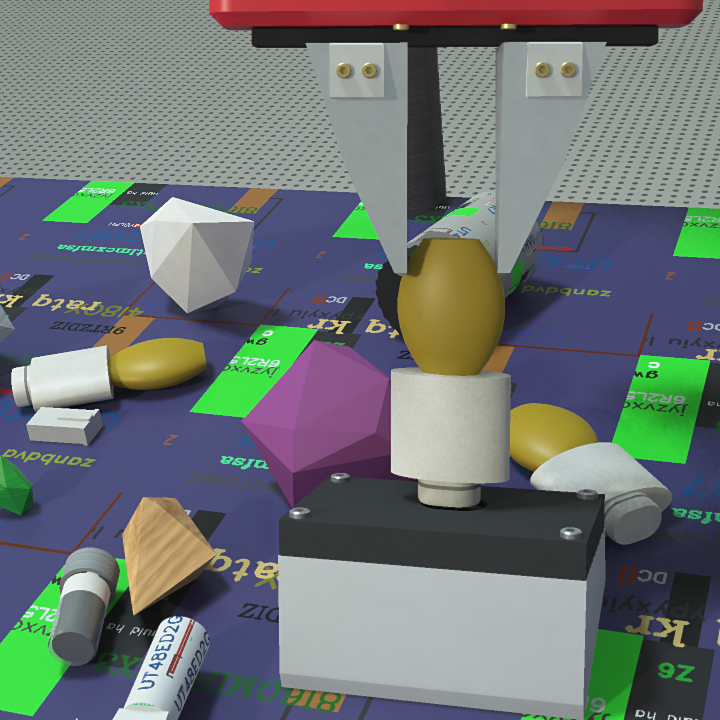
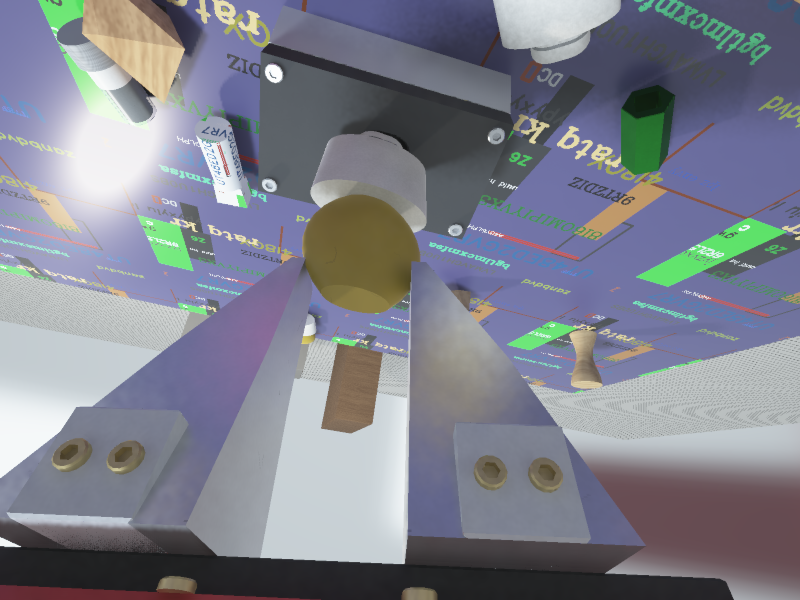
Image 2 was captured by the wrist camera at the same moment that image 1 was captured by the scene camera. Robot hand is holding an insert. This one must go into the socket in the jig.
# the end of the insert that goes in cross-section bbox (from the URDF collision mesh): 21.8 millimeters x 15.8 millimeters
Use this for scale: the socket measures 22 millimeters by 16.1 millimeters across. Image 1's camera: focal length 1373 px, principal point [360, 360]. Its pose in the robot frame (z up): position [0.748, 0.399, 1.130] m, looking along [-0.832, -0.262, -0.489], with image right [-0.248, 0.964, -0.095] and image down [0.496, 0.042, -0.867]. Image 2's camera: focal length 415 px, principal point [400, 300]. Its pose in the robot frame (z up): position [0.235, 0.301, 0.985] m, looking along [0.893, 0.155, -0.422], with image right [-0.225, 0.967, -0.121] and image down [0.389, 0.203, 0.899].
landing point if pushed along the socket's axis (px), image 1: [449, 502]
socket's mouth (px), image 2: [382, 152]
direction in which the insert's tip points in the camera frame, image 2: [0.03, -0.71, 0.71]
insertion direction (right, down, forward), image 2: [0.03, -0.71, 0.71]
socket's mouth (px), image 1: [454, 503]
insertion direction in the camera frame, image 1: [0.00, 0.99, 0.17]
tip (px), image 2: [378, 150]
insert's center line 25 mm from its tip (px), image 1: [449, 429]
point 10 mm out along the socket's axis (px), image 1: [454, 475]

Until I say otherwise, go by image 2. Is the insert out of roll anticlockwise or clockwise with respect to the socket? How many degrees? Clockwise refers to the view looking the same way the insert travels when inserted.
4° clockwise

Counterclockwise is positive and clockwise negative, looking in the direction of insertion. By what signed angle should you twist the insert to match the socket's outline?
+4°
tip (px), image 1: [449, 500]

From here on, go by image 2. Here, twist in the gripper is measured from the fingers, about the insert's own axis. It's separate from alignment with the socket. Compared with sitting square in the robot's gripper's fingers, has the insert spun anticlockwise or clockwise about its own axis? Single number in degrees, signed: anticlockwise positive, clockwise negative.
-17

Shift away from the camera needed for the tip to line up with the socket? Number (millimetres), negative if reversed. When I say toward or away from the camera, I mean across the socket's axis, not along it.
1

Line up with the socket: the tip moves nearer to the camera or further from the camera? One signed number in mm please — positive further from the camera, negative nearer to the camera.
1
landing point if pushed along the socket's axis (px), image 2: [379, 149]
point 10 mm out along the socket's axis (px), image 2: [381, 163]

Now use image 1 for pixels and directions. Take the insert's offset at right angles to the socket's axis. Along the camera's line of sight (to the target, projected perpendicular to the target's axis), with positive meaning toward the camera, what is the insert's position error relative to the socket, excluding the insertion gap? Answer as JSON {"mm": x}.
{"mm": -1}

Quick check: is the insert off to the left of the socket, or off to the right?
It's off to the left.
